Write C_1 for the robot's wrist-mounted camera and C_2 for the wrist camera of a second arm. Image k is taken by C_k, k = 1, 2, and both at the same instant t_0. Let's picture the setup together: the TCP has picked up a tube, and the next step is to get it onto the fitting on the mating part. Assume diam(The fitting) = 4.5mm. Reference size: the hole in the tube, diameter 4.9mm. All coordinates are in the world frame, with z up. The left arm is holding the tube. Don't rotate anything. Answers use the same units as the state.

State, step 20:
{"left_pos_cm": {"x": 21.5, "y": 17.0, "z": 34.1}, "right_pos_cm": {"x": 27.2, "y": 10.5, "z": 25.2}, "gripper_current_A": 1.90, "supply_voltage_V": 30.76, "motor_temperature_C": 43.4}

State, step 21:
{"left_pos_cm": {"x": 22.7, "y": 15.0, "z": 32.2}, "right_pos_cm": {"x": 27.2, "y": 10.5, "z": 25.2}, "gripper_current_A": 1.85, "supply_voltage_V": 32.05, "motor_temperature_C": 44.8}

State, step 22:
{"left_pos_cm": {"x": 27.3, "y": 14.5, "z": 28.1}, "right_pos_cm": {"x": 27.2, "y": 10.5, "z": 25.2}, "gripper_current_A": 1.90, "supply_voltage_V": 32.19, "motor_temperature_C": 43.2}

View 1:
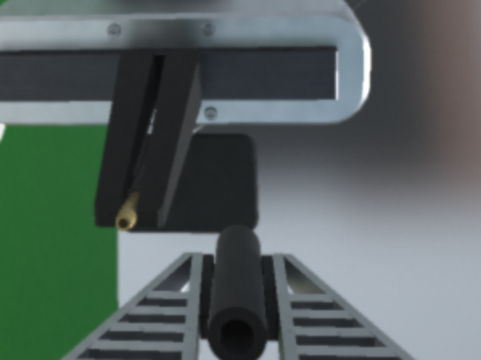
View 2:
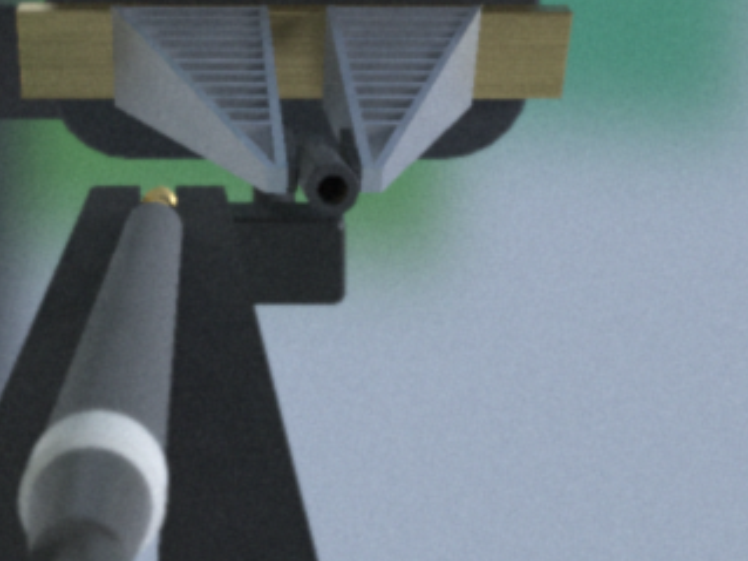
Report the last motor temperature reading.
43.2 C
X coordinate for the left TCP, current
27.3 cm
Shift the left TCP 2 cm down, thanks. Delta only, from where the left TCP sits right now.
{"x": 0.0, "y": 0.0, "z": -2.0}
